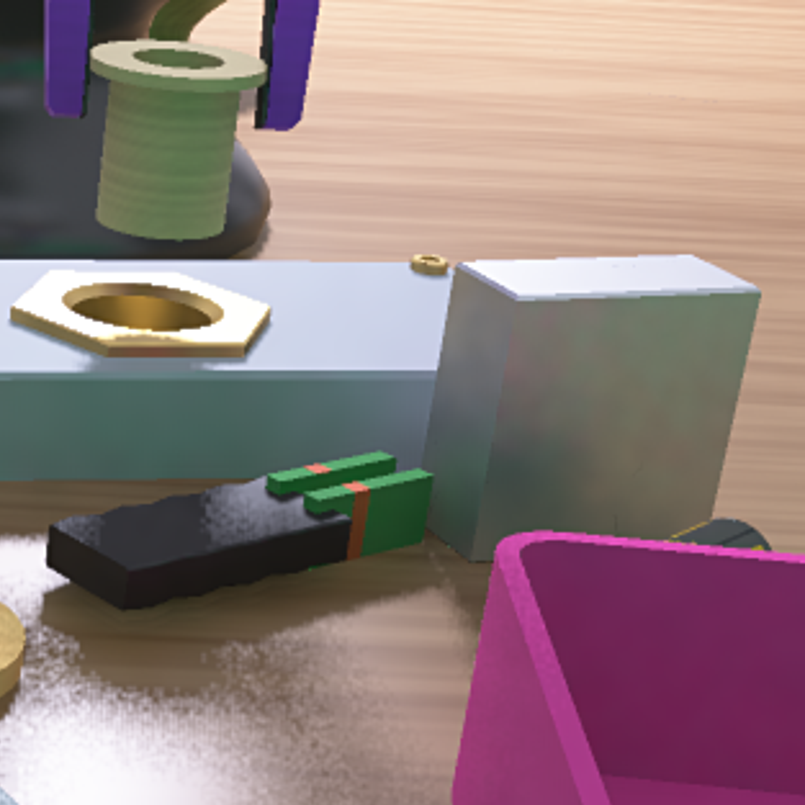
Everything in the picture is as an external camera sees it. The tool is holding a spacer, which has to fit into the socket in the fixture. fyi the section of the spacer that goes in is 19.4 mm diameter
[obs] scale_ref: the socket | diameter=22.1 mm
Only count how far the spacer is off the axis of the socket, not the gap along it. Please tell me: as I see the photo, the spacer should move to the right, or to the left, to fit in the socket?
To the left
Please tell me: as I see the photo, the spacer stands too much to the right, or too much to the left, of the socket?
Too much to the right
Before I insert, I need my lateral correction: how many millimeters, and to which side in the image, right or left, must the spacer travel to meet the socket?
1 mm, left
